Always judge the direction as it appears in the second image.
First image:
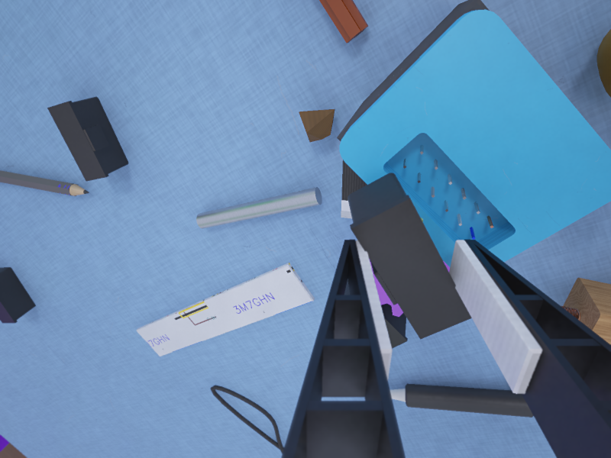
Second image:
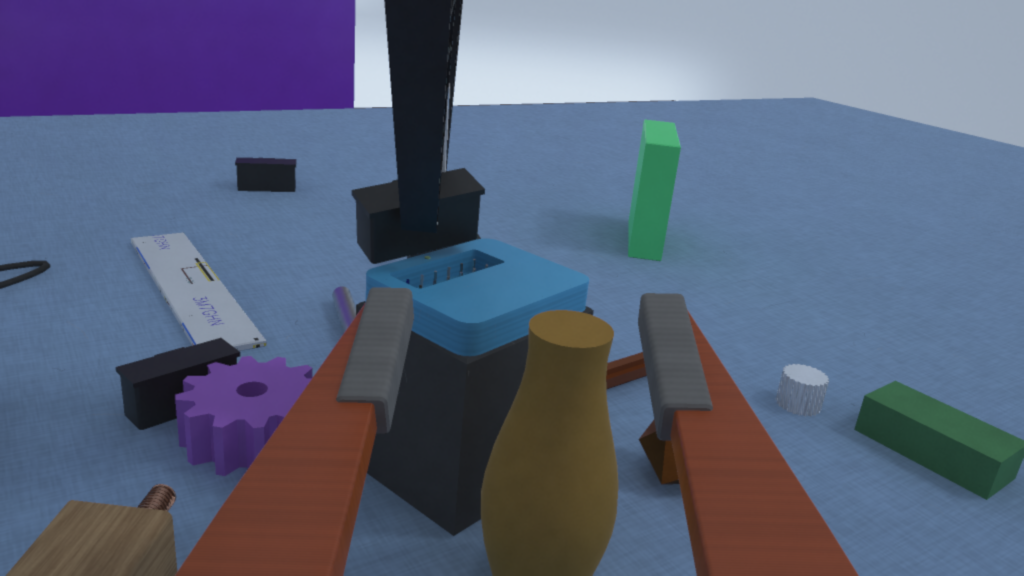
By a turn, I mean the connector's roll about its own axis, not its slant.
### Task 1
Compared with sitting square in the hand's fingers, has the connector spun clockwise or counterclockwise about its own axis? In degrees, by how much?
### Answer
31° counterclockwise
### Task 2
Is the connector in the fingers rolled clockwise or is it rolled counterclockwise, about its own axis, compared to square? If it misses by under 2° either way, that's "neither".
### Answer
counterclockwise
